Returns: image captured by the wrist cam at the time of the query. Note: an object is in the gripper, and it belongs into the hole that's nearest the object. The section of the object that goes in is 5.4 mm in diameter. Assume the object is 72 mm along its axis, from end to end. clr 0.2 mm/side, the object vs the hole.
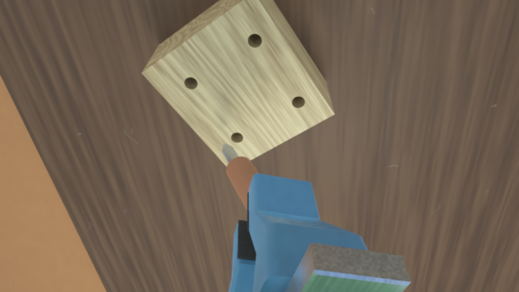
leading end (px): (223, 143)
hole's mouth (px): (237, 137)
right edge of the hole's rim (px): (243, 138)
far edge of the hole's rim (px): (236, 142)
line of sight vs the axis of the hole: 33 degrees
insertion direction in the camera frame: [0.02, -0.57, 0.82]
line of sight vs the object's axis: 29 degrees
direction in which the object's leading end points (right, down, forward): [-0.33, -0.42, 0.85]
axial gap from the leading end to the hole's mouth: 7 mm
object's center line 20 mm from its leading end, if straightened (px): (219, 169)
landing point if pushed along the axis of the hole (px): (224, 134)
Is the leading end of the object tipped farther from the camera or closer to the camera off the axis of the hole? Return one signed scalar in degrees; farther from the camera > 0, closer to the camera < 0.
12
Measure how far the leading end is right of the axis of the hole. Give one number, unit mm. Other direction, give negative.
-6
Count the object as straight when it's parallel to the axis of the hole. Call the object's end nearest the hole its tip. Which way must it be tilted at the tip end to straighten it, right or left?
right
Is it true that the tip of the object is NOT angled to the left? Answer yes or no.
no
